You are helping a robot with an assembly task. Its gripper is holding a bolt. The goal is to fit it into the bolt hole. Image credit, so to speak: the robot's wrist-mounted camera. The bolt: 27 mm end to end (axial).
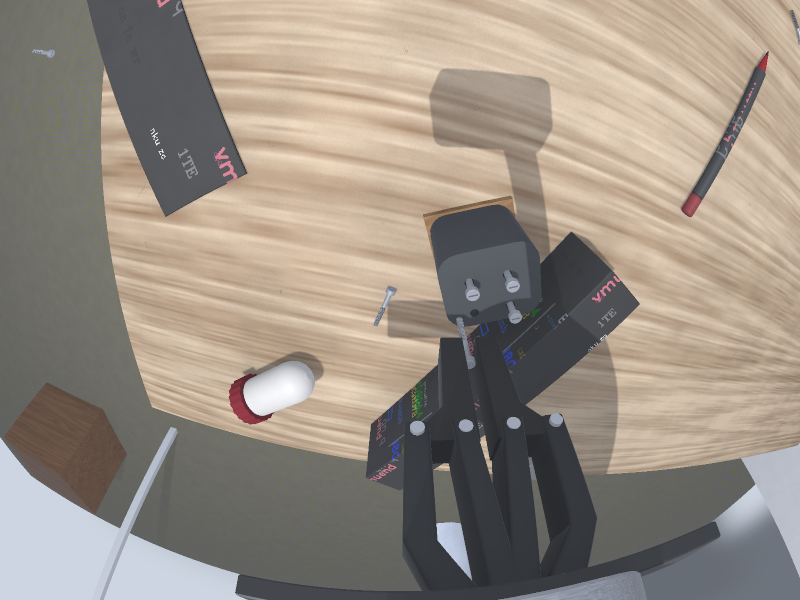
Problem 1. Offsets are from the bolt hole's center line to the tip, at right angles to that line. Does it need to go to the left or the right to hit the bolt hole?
right
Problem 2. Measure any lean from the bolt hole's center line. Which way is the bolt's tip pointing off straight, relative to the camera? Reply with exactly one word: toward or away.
toward
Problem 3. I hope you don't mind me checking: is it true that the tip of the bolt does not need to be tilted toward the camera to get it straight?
Yes
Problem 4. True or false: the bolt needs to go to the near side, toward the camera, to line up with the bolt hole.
True
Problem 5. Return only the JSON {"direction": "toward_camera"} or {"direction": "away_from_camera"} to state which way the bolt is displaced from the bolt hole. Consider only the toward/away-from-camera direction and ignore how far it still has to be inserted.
{"direction": "away_from_camera"}
